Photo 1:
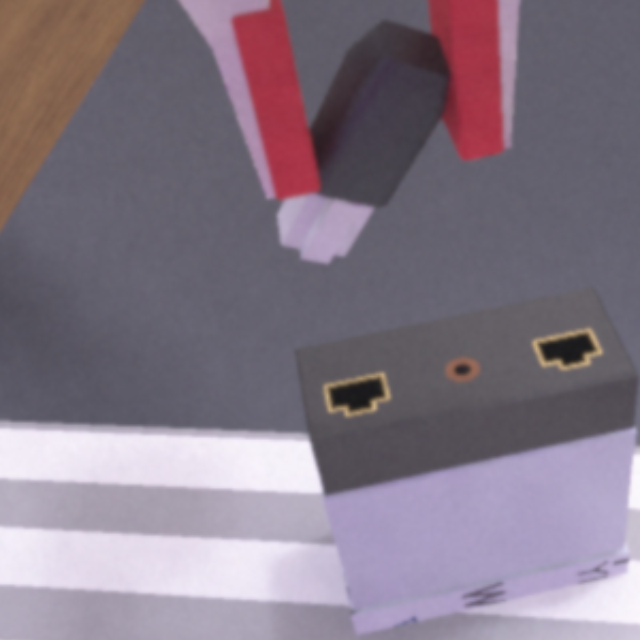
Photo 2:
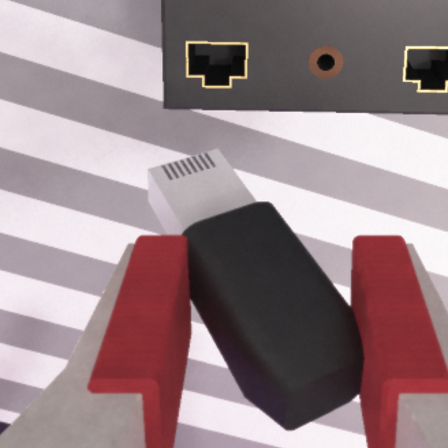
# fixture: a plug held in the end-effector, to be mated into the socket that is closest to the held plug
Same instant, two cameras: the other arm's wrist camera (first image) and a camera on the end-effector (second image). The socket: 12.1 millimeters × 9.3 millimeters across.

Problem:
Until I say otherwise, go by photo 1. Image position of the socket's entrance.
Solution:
[356, 392]

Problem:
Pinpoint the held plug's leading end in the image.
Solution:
[310, 236]

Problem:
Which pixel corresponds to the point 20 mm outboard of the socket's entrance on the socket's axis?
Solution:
[341, 320]

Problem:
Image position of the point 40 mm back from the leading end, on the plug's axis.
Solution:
[411, 55]

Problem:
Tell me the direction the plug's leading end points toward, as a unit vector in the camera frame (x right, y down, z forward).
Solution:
[-0.45, 0.45, 0.77]

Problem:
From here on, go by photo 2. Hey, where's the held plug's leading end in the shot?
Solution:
[182, 173]

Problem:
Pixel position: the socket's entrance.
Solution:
[216, 60]

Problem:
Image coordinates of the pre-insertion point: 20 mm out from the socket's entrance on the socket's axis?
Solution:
[209, 91]

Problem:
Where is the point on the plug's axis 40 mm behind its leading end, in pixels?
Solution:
[320, 385]

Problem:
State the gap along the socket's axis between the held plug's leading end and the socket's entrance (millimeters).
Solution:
43.9 mm

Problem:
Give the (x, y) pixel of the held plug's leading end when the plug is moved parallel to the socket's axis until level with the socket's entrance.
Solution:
[206, 82]

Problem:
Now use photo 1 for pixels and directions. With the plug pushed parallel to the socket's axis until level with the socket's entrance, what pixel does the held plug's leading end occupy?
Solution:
[350, 411]

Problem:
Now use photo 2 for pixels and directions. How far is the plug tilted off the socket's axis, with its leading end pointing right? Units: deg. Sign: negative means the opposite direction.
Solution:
-32.3

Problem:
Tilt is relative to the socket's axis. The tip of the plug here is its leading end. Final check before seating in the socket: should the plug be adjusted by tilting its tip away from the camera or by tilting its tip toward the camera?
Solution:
It should be adjusted by tilting its tip 9.0° away from the camera.

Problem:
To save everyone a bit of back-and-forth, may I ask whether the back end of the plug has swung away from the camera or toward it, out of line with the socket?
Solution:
Away

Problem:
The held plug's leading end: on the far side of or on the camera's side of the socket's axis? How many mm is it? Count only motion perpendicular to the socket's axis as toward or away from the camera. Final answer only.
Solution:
far side, 5.4 mm
